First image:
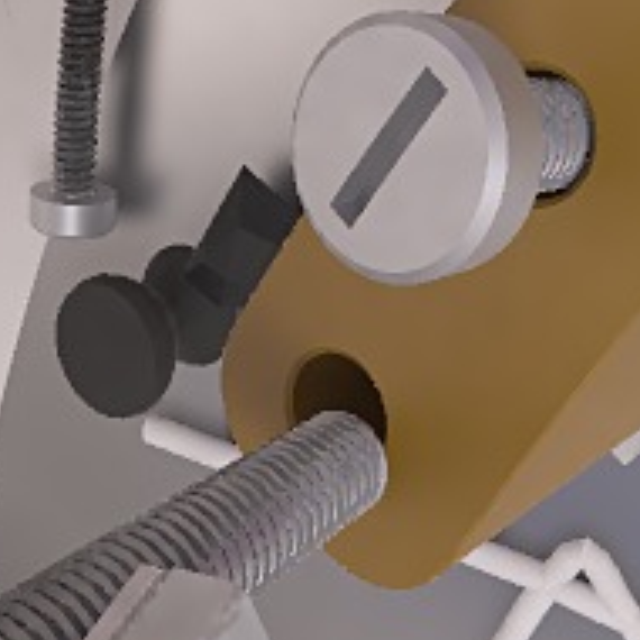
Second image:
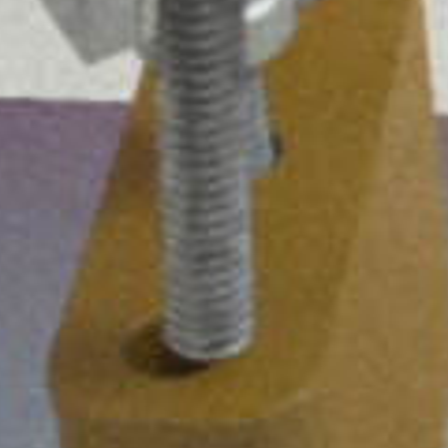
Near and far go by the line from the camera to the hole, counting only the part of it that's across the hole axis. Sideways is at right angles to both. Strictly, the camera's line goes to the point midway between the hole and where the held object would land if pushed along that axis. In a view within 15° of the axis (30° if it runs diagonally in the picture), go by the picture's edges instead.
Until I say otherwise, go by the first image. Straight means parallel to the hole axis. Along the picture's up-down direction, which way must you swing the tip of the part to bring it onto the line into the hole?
Downward
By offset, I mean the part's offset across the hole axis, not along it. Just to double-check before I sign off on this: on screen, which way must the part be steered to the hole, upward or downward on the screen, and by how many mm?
Upward, 3 mm
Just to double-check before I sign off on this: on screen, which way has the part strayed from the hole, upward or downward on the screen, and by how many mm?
Downward, 3 mm
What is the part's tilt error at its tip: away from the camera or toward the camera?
The tip is off by 6° away from the camera.
